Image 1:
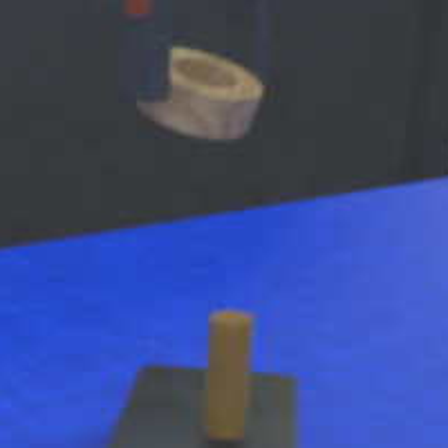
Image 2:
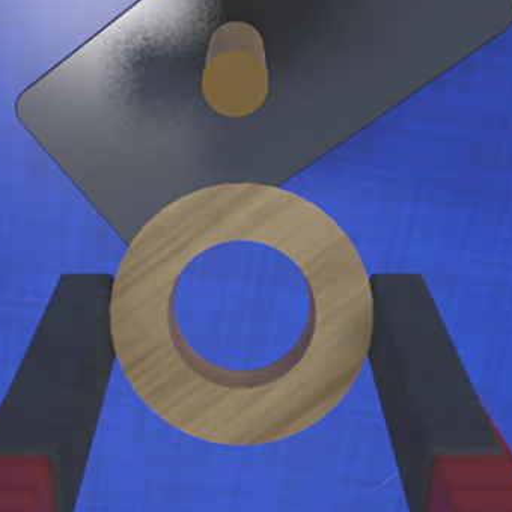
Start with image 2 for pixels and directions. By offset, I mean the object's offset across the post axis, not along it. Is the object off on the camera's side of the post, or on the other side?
the other side
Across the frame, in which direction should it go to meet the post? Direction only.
left
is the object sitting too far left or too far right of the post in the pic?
too far right
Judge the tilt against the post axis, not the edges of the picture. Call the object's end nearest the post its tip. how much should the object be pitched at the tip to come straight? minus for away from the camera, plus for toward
+21°
